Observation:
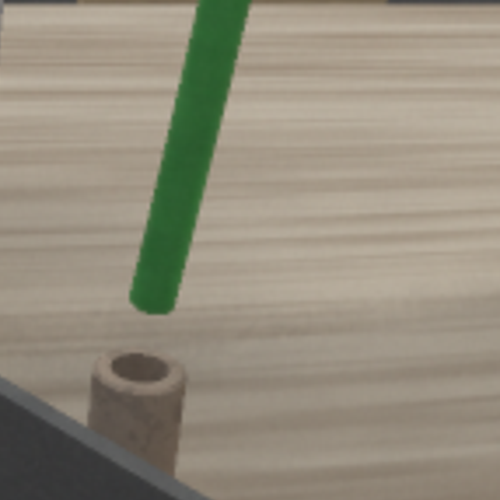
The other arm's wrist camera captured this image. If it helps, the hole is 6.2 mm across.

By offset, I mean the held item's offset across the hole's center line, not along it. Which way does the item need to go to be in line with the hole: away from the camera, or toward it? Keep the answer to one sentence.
It needs to go away from the camera.
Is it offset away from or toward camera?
Toward
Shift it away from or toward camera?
Away
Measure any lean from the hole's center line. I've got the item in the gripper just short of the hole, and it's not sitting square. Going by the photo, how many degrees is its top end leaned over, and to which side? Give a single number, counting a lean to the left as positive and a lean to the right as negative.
-6°
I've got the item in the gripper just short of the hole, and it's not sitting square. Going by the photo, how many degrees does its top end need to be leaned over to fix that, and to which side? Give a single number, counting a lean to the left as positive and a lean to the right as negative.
6°
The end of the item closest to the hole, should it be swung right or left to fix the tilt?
It should be swung right.
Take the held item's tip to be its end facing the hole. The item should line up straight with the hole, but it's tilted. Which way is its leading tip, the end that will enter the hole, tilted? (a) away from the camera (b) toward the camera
a
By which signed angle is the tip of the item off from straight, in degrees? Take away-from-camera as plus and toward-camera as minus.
+7°
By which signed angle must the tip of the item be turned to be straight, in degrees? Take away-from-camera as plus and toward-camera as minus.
-7°
